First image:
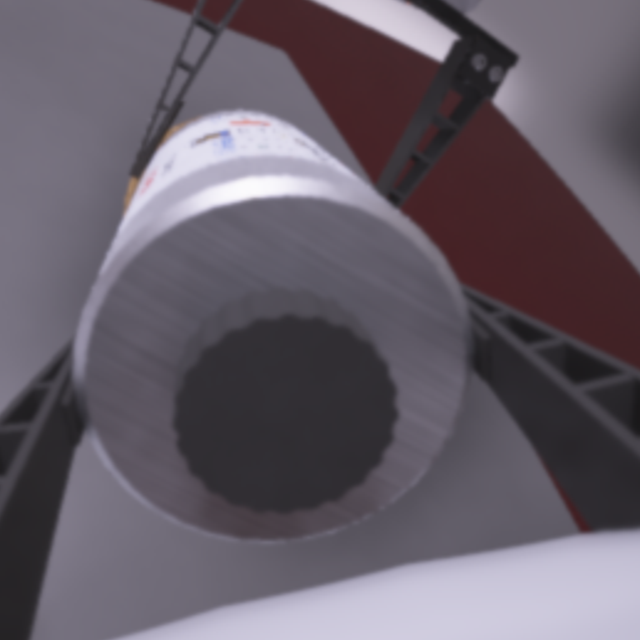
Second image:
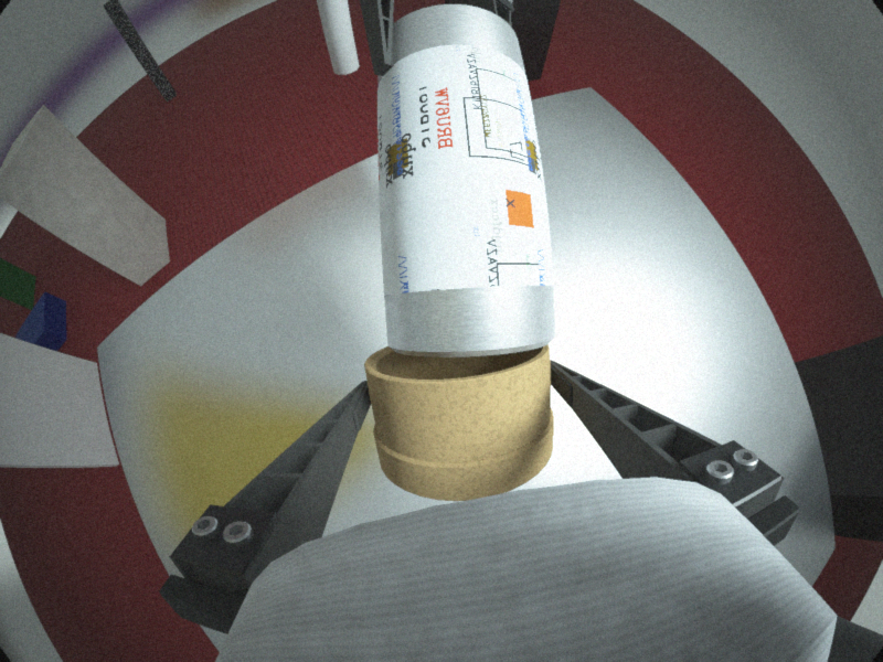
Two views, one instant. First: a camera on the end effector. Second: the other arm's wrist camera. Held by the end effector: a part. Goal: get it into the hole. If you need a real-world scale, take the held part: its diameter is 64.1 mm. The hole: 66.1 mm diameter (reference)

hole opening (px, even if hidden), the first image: [241, 233]
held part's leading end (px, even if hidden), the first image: [238, 208]
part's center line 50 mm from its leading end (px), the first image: [247, 246]
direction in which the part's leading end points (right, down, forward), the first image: [-0.03, -0.23, 0.97]
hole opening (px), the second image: [456, 349]
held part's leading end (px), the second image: [471, 343]
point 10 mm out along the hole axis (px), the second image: [453, 325]
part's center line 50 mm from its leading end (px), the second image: [463, 214]
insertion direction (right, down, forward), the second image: [0.11, 0.98, 0.19]
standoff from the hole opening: 3.6 mm
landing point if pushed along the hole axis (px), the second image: [472, 352]
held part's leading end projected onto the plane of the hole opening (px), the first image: [236, 206]
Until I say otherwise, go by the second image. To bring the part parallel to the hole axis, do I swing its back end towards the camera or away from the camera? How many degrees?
towards, 6°
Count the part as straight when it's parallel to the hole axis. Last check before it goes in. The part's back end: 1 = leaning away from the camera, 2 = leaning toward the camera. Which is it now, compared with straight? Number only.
1
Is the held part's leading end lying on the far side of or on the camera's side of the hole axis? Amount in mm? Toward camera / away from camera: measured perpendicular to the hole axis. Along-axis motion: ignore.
camera's side, 6.5 mm
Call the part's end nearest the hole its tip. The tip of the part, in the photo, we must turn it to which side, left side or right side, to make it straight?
right
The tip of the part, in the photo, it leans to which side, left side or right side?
left
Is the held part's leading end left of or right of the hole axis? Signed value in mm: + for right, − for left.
6.5
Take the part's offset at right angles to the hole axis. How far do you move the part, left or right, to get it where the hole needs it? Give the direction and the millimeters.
6.5 mm left
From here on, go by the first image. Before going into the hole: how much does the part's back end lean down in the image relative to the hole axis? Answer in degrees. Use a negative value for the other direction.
4
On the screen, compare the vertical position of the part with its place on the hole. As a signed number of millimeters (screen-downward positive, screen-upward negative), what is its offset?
-9.0 mm
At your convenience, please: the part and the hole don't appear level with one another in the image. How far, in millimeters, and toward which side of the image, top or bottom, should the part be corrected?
Toward the bottom, 9.0 mm
